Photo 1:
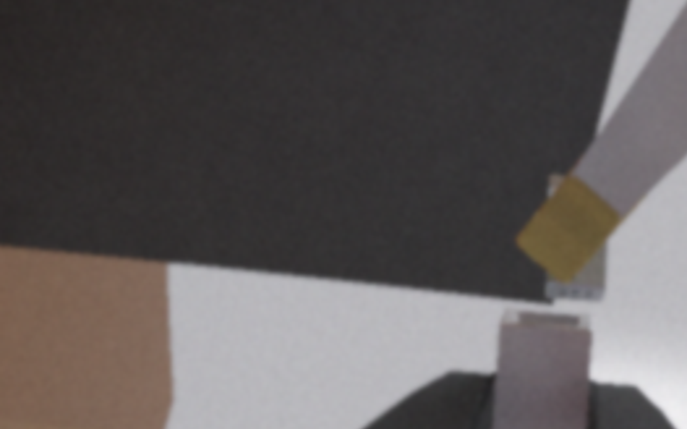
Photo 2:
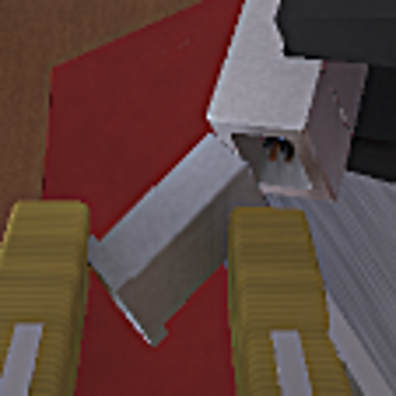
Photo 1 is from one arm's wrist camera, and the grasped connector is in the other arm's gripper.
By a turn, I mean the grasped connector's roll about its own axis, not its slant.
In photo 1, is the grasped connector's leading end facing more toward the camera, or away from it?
toward

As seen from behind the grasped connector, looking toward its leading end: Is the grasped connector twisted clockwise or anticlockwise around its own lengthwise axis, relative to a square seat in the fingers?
anticlockwise

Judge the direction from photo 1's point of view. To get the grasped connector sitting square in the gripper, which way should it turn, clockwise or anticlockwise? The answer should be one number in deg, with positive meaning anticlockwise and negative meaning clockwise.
+32

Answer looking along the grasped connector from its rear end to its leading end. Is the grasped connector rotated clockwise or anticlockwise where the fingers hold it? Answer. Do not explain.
anticlockwise

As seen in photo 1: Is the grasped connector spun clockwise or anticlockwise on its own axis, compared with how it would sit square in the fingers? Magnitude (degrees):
clockwise, 32 degrees
